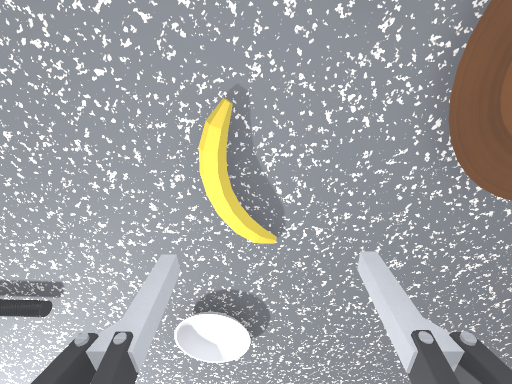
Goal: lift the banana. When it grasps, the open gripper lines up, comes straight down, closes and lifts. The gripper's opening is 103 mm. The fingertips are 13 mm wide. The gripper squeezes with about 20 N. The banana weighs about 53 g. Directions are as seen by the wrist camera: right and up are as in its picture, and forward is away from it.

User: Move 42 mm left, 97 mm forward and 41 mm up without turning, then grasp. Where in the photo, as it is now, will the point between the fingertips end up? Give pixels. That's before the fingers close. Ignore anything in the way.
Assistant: (218, 191)

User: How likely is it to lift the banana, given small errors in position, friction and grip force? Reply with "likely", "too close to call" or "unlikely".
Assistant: too close to call

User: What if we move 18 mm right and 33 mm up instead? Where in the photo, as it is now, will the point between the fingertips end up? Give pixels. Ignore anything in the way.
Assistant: (299, 205)

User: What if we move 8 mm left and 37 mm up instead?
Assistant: (254, 197)

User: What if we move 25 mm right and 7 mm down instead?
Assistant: (311, 274)

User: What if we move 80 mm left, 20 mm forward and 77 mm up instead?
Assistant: (143, 135)
